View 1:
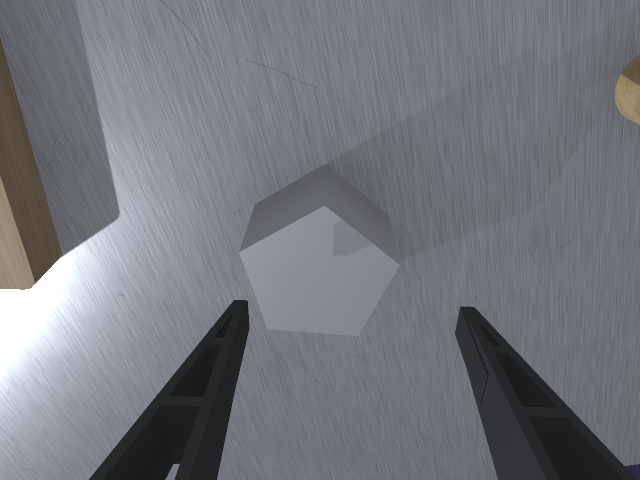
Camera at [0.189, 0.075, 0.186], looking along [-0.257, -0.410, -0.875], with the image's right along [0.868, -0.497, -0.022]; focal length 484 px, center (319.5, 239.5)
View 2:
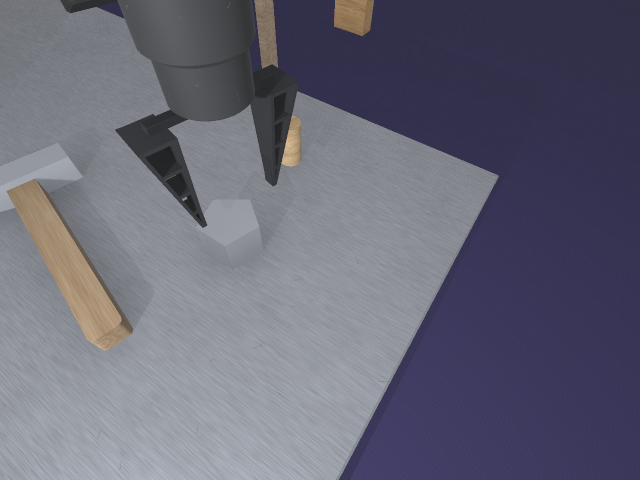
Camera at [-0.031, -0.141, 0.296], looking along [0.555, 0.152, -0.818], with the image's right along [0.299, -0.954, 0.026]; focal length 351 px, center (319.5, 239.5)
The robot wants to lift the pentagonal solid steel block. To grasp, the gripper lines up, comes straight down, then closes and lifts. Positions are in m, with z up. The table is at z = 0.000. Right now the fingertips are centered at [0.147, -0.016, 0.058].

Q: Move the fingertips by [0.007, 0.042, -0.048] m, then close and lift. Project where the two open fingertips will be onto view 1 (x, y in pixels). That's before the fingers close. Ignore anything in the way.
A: [220, 151] and [403, 156]

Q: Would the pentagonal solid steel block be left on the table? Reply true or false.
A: true
